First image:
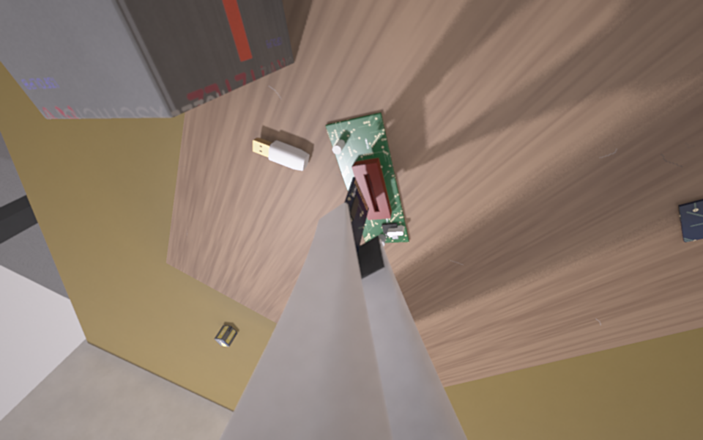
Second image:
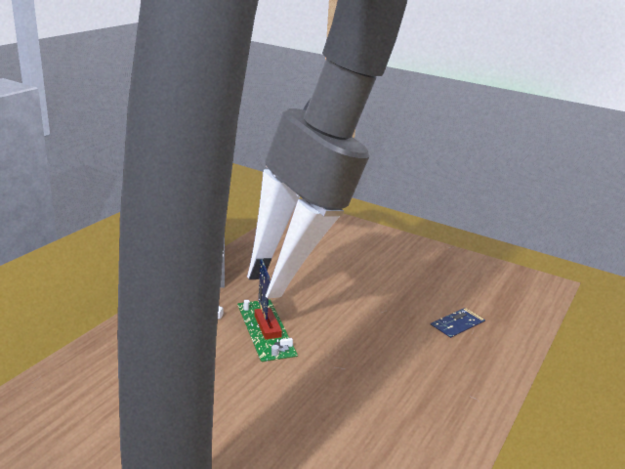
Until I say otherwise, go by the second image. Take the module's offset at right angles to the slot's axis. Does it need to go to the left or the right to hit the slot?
right

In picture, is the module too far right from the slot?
No

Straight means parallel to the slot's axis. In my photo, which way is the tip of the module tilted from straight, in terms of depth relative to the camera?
Away from the camera

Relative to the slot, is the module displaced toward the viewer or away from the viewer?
Away from the viewer

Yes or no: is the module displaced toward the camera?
No

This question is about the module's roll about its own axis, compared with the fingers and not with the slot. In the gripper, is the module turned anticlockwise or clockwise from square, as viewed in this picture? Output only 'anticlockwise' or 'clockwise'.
clockwise

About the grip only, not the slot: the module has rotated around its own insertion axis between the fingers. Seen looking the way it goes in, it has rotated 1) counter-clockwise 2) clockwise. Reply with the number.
2
